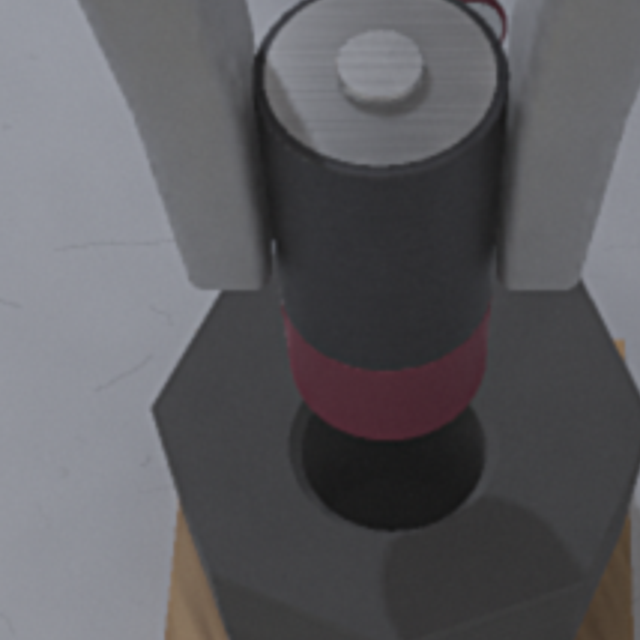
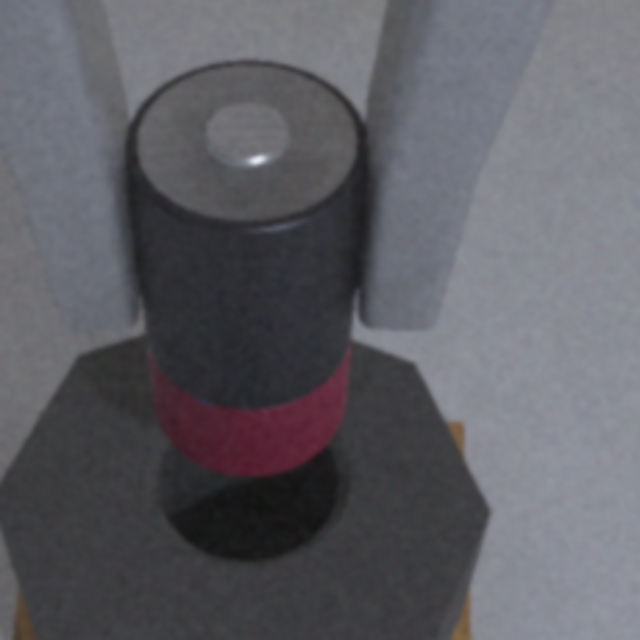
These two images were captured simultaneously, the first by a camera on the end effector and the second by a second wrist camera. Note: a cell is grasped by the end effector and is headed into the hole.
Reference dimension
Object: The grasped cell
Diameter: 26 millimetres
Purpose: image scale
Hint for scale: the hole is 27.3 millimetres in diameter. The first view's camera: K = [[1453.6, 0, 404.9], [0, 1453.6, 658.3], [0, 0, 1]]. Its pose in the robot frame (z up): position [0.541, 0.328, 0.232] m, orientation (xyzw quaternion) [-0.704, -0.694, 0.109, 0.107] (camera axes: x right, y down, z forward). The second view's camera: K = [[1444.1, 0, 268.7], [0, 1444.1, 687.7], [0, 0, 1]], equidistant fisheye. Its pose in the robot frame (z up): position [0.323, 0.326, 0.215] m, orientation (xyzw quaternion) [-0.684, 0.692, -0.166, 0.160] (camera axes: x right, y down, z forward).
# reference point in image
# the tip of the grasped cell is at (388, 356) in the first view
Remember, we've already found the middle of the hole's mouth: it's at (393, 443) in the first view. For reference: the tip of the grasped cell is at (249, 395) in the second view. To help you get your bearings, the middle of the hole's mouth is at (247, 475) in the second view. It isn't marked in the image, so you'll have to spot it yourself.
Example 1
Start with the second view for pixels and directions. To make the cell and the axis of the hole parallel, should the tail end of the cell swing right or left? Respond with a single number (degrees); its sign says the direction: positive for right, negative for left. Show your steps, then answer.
Tip at (249, 395)
50 mm back along its center line: (246, 138)
If it were straight, that would be at (245, 138)
The difference has a component of 1.3 px right
At about 9.42 px/mm, that's 1.3 / 9.42 = 0.1 mm
Its tail end leans asin(0.1 / 50) = 0° that way
Final answer: 0
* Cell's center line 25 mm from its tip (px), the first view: (384, 233)
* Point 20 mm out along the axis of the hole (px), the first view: (392, 366)
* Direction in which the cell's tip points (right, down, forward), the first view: [0.01, 0.38, 0.93]
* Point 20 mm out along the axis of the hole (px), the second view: (246, 400)
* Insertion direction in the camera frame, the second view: [0.00, 0.38, 0.93]
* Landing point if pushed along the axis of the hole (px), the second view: (251, 477)
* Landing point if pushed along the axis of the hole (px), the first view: (390, 441)

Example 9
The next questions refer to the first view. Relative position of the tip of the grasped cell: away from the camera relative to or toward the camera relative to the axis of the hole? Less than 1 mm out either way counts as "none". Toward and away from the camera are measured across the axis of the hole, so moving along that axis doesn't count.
none

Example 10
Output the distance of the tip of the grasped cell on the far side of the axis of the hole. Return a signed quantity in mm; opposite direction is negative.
+0.4
